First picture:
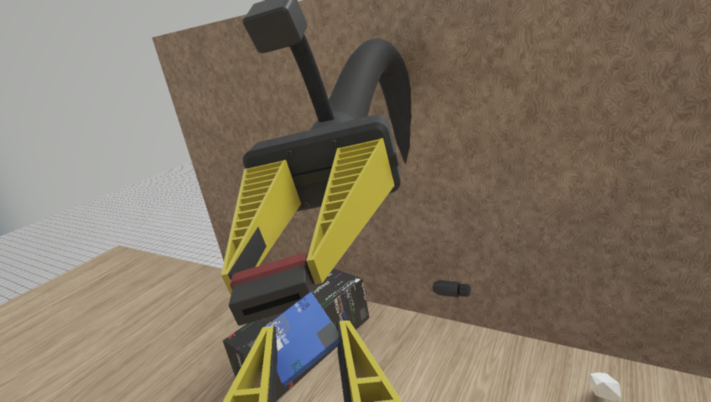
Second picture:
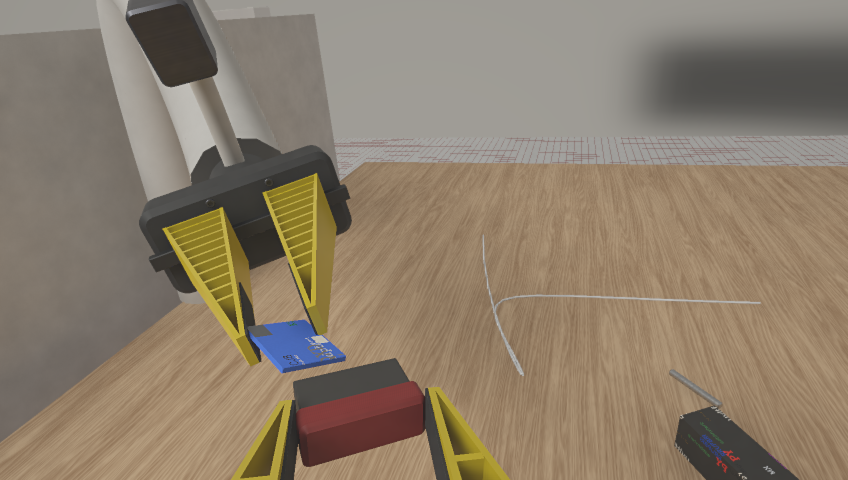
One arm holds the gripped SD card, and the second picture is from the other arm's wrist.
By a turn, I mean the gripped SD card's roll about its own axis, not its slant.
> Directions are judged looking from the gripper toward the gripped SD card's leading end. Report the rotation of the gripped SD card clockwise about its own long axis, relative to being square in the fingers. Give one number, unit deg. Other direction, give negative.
-30

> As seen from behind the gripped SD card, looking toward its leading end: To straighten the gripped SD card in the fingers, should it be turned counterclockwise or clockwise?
clockwise

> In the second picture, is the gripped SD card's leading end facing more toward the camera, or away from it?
toward
